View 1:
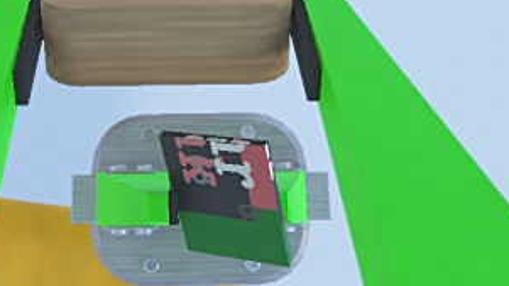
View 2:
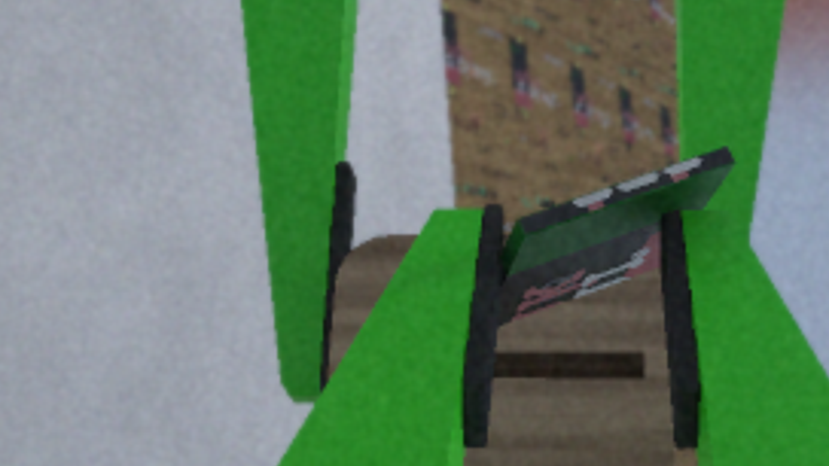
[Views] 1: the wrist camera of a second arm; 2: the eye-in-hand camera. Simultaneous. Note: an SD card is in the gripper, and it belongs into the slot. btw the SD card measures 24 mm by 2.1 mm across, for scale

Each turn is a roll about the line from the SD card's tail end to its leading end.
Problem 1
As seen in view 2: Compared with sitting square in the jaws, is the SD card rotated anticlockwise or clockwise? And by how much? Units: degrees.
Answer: 24° anticlockwise
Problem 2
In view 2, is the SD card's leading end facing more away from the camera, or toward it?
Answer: Away
